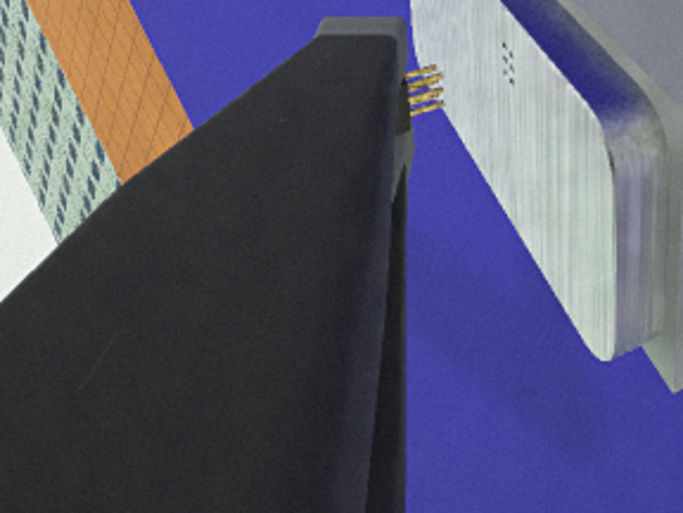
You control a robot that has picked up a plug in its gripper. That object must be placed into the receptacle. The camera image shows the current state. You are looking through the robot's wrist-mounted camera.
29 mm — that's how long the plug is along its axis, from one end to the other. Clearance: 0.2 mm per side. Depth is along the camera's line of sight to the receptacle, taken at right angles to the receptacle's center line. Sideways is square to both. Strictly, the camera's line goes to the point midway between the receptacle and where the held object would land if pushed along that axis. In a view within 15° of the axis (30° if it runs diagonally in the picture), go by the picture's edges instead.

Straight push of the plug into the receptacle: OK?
Yes. It's lined up and straight, so slide it straight in.

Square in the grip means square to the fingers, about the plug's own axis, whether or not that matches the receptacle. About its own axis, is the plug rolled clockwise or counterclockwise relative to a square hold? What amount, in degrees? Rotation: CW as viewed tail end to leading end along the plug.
Can't tell exactly from this view: probably between 4° clockwise and 24° counterclockwise. I'd look again from closer, or from another side.

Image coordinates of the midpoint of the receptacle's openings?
[508, 64]

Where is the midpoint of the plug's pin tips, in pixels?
[439, 85]

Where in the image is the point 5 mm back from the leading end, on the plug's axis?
[409, 94]

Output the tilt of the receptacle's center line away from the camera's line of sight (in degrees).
71

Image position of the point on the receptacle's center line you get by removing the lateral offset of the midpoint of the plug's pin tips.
[439, 85]

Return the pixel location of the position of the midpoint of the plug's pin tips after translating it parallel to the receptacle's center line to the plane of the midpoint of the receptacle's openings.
[508, 64]

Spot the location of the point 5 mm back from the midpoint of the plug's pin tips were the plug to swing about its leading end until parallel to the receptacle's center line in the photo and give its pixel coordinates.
[409, 94]
